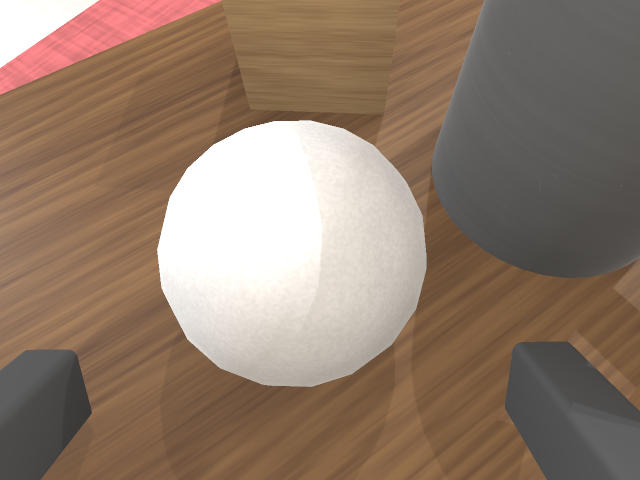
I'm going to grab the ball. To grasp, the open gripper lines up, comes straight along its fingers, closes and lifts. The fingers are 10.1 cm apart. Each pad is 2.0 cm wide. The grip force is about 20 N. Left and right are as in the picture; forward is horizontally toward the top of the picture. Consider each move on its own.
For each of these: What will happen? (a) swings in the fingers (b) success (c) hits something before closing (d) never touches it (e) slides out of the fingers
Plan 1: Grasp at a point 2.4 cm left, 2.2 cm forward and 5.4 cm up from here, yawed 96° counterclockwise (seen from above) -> d
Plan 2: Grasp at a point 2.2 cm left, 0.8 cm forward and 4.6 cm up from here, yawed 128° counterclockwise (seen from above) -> d
